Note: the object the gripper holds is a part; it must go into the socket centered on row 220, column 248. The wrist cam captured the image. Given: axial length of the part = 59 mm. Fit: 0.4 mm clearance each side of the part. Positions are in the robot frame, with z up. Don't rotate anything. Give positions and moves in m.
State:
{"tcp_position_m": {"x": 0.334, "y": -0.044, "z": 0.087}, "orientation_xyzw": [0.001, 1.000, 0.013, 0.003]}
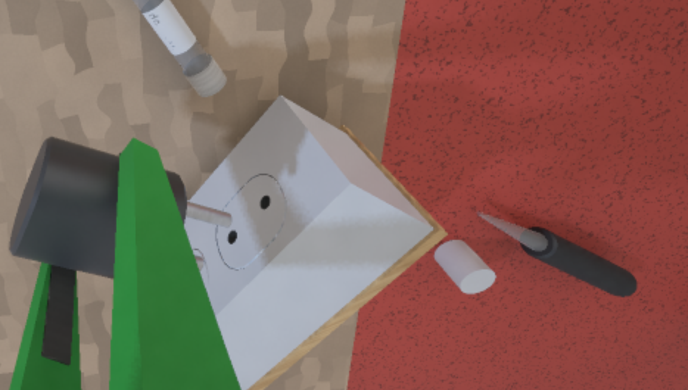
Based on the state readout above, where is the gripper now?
{"x": 0.334, "y": -0.044, "z": 0.087}
